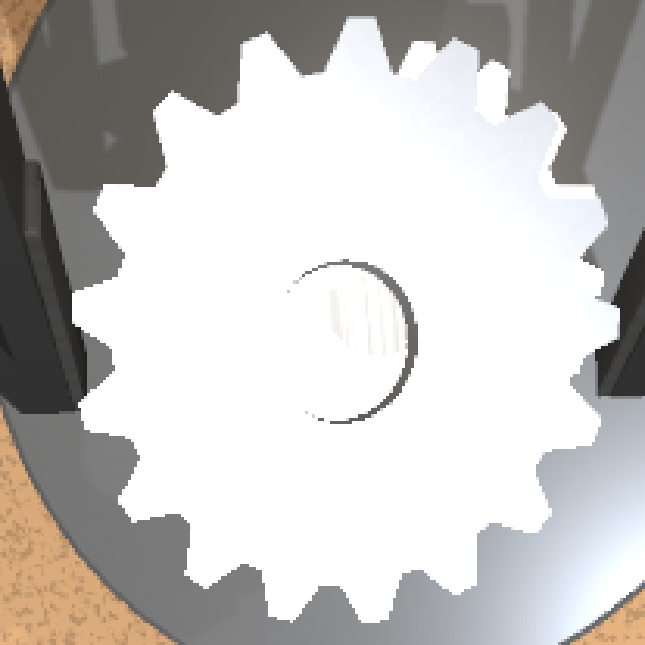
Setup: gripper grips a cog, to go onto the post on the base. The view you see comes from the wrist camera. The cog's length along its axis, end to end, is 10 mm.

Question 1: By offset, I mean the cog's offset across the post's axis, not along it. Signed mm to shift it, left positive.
-1.9 mm

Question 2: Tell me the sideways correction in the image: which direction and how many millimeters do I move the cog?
Right, 1.9 mm

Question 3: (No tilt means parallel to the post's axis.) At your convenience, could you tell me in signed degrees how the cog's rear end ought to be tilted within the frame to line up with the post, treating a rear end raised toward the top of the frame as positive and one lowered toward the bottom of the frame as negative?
-5°

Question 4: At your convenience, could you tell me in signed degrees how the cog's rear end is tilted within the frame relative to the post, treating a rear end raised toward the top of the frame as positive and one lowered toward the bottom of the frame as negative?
+5°

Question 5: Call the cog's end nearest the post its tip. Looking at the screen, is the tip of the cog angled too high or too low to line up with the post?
Too low

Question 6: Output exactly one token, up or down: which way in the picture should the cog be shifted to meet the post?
up

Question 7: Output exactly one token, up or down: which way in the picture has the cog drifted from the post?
down

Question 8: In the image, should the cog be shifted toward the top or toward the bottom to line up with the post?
Toward the top

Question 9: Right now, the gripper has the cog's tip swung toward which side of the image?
Left
